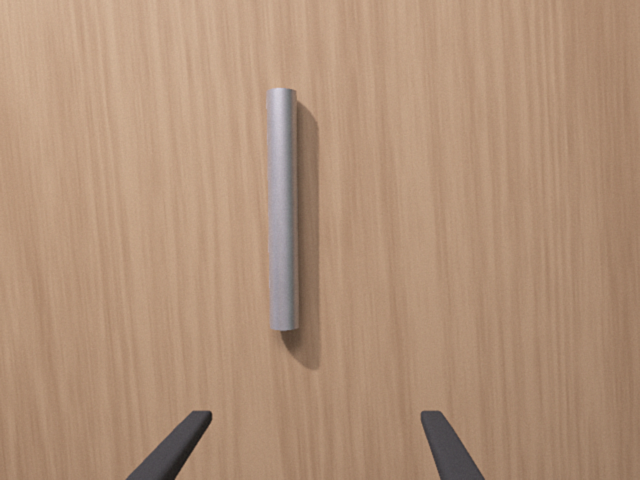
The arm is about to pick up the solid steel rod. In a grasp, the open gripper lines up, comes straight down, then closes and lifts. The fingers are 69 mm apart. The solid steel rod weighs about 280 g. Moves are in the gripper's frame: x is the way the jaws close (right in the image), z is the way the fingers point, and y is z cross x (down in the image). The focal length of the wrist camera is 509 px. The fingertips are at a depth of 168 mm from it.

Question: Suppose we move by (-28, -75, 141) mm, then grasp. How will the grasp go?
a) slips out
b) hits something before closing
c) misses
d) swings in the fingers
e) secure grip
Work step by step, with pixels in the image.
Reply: Open fingertips: (225, 202) and (339, 199)
Their height above the table: 9 mm
Way in: clear.
The fingers overlap it by 9 mm from their tips.
Width at the pads: 17 mm
Once gripped, the pads press on it about 5° from head-on.
Weight: about 280 g
Center of mass: (283, 210), 6 mm horizontally from the middle of where it's gripped
The pads can hold that.
Answer: e
